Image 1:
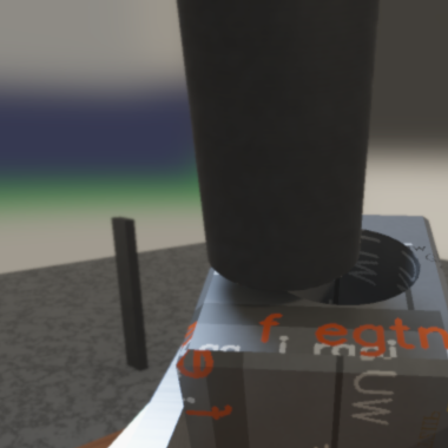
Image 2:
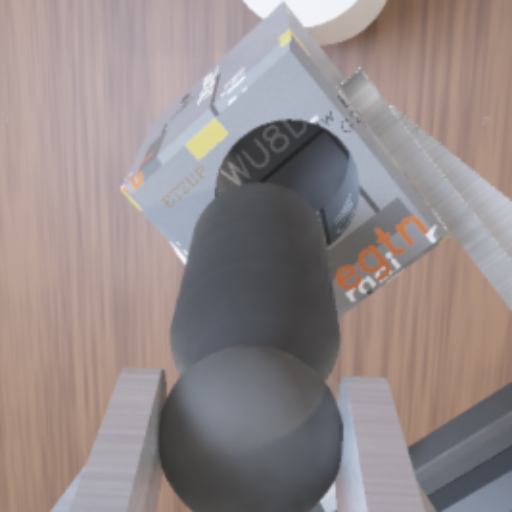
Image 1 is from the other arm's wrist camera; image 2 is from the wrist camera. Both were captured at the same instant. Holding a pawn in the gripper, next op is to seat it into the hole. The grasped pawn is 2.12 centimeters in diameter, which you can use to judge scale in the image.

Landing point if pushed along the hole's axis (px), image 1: (283, 271)
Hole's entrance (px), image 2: (286, 193)
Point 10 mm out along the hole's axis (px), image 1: (346, 197)

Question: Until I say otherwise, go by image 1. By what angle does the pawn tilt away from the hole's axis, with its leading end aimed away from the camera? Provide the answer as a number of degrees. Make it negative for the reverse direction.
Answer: -0.7
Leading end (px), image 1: (283, 252)
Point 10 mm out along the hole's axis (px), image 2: (288, 213)
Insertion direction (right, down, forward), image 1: [0.02, 0.77, 0.64]

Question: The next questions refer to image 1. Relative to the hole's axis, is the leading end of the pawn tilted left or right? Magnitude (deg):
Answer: Right, 0.3°
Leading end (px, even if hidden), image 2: (258, 248)
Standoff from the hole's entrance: 3.0 mm
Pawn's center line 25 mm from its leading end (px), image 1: (279, 50)
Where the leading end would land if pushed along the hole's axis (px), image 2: (258, 241)

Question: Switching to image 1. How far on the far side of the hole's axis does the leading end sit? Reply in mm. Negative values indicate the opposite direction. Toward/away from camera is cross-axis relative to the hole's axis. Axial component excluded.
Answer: -2.9

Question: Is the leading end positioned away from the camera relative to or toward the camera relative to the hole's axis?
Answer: Toward
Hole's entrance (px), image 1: (342, 262)
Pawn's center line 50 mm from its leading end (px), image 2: (251, 406)
